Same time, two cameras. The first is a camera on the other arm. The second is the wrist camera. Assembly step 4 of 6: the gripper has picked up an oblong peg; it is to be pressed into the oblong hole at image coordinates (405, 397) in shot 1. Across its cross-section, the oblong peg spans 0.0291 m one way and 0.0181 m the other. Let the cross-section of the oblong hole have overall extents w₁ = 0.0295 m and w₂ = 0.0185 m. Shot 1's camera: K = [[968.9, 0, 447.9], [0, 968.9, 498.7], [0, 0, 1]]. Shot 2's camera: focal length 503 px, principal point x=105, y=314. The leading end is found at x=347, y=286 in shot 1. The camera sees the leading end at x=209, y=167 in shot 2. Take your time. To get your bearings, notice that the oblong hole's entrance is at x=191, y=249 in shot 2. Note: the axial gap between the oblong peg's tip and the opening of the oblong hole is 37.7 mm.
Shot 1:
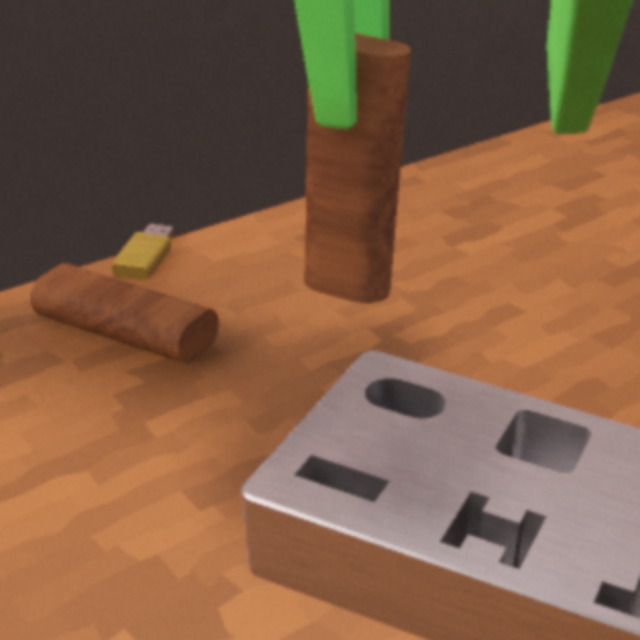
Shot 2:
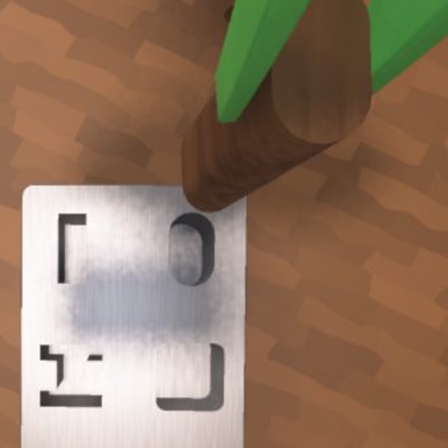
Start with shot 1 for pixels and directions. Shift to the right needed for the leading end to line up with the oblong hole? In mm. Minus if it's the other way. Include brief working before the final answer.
Leading end at x=347, y=286, oblong hole at x=405, y=397
Gap along the axis ≈ 37.7 mm
Pushed straight in, it lands at x=347, y=380
Its miss has a component of 58.0 px to the left
Scale that way ≈ 2.87 px/mm
Offset = 58.0 / 2.87 = 20.2 mm
Final answer: 20.2
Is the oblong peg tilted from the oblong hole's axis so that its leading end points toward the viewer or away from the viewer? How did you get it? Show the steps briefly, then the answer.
If it were straight, the oblong peg would be seen about 60° from end-on
It's seen about 63° from end-on
Its back end leans 63 - 60 = 3° away from the viewer, so its leading end points toward the viewer
Final answer: Toward
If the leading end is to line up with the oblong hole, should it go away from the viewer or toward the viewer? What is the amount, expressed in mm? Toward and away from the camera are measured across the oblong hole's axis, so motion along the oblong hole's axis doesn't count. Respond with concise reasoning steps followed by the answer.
Leading end at x=347, y=286, oblong hole at x=405, y=397
Gap along the axis ≈ 37.7 mm
Pushed straight in, it lands at x=347, y=380
Its miss has a component of 15.2 px away from the viewer
Scale that way ≈ 1.68 px/mm
Offset = 15.2 / 1.68 = 9.0 mm
Final answer: Toward, 9.0 mm
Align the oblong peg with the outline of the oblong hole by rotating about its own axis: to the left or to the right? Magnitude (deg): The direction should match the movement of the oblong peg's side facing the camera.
Left, 3 degrees
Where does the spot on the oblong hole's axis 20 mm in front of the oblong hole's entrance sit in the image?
x=407, y=349
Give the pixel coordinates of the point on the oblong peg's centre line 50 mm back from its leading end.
x=355, y=131
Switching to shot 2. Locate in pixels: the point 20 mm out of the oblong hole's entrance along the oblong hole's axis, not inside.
x=200, y=243
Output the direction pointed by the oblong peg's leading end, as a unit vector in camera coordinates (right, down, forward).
[-0.06, -0.04, 1.00]
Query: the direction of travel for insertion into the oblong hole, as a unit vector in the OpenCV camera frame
[0.02, -0.02, 1.00]
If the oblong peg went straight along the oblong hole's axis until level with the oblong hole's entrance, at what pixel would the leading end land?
x=191, y=193
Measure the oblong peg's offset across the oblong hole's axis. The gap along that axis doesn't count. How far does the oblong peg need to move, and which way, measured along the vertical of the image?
22.2 mm toward the bottom
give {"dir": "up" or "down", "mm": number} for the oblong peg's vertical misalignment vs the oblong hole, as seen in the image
{"dir": "up", "mm": 22.2}
